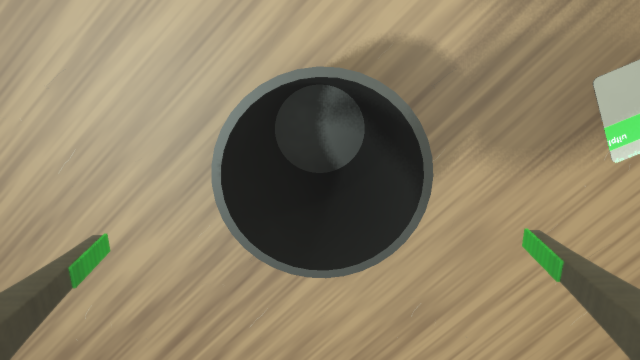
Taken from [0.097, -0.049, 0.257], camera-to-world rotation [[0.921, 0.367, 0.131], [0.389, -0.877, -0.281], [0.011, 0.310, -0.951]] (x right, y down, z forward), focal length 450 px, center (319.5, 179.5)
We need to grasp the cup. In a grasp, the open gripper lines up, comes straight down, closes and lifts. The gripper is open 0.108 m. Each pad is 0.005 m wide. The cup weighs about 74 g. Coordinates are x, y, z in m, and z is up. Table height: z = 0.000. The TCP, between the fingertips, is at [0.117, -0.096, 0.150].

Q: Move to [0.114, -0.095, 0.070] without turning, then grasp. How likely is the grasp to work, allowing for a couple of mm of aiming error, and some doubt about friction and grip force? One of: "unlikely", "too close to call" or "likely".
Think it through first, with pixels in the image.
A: Open fingertips: [183, 156] and [435, 153]
Their height above the table: 0.070 m
Way in: clear.
The fingers overlap it by 0.026 m from their tips.
Width at the pads: 0.080 m
Once gripped, the pads press on it head-on.
Weight: about 74 g
Center of mass: [320, 147], 0.006 m horizontally from the middle of where it's gripped
The pads can hold that.
Answer: likely

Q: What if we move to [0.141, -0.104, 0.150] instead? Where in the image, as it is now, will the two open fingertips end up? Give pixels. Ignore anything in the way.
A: [188, 297] and [583, 292]

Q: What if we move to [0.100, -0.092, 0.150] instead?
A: [48, 204] and [474, 199]

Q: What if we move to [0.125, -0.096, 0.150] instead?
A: [138, 252] and [548, 247]

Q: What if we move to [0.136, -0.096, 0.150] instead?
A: [180, 267] and [585, 262]
